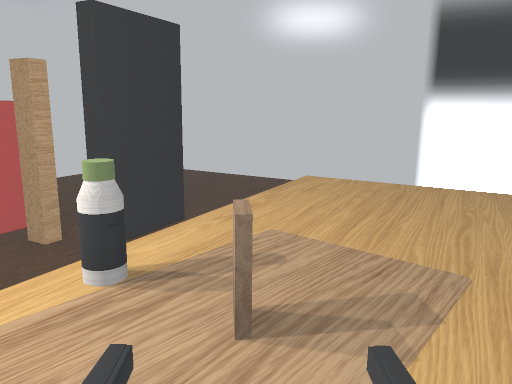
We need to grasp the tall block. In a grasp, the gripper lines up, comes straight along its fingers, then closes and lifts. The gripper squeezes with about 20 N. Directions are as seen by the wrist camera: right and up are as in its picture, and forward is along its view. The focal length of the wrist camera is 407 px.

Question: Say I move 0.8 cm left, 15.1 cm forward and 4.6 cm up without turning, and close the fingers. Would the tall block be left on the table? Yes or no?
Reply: No

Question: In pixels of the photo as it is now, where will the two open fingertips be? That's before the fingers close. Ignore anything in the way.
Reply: (184, 212) and (301, 213)
